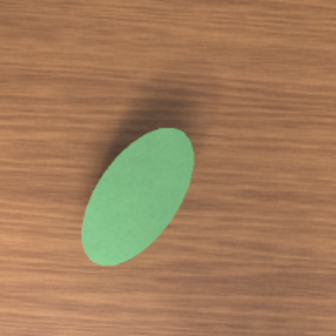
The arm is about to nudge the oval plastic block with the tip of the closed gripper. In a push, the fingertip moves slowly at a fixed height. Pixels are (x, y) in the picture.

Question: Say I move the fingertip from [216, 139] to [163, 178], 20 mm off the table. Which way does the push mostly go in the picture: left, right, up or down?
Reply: left

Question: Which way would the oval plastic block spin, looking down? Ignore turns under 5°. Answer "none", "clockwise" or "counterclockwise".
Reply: none
